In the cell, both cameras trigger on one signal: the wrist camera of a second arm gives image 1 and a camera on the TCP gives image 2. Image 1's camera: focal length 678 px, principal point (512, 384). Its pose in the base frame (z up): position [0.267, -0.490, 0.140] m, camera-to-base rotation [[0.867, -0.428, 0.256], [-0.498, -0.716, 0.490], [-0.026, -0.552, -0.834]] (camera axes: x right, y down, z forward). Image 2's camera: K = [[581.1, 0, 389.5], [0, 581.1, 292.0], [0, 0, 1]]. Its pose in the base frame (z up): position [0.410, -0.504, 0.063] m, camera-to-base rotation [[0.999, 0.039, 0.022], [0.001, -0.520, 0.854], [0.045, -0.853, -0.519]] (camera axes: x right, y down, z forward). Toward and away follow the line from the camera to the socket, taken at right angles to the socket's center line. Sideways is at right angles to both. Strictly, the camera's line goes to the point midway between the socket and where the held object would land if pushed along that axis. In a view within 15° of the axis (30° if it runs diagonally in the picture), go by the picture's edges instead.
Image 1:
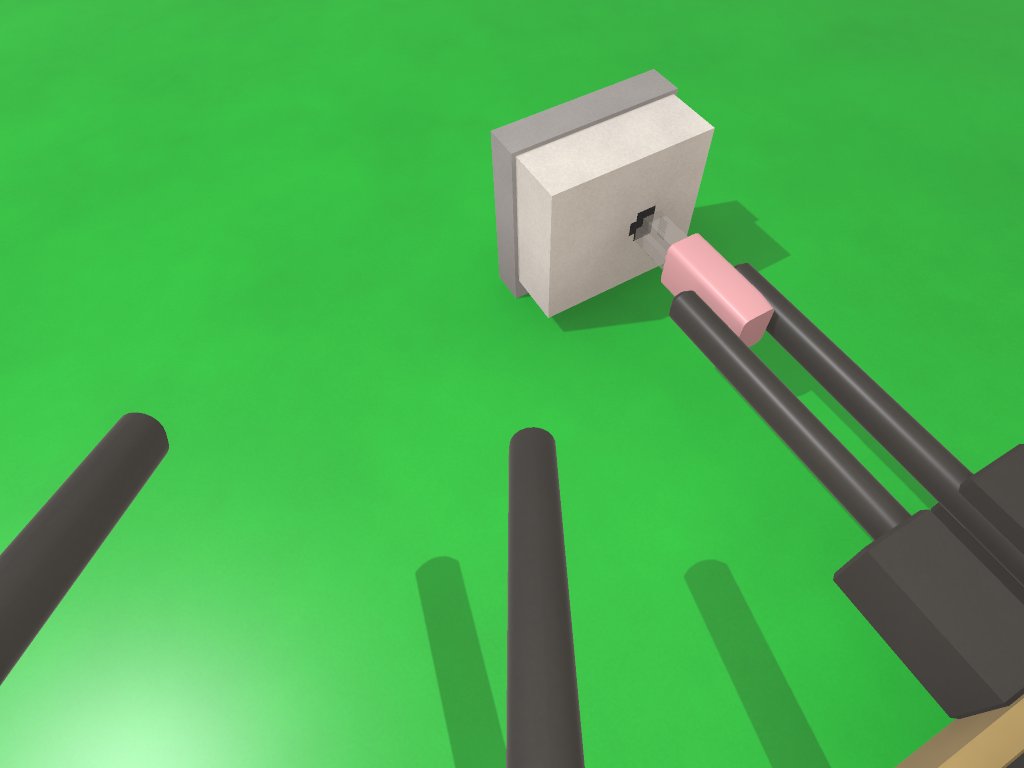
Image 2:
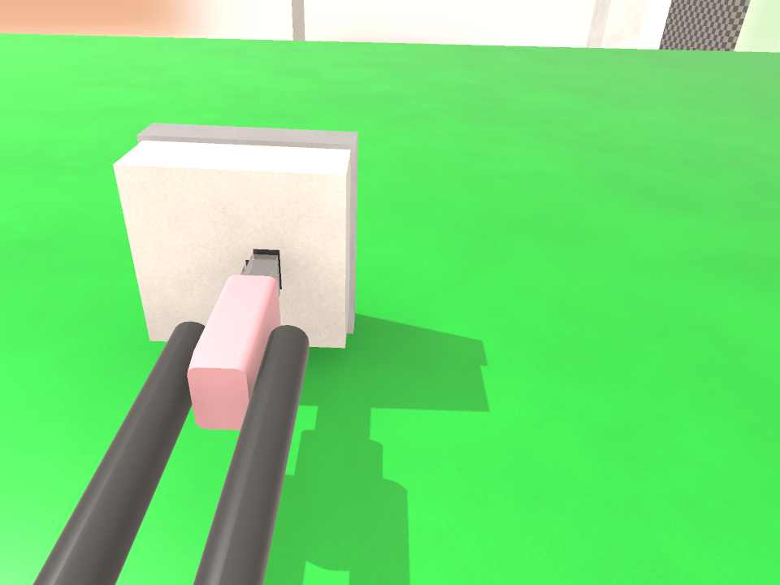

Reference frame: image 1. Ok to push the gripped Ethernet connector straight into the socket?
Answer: Yes. It's lined up and straight, so guide it straight in.
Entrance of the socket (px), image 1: (644, 223)
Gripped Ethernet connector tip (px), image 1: (649, 227)
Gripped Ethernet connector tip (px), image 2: (266, 273)
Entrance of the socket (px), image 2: (267, 269)
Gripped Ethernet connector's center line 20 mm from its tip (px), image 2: (250, 316)
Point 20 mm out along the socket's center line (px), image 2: (252, 310)
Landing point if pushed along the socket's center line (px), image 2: (268, 269)
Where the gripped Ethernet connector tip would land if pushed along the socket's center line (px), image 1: (644, 223)
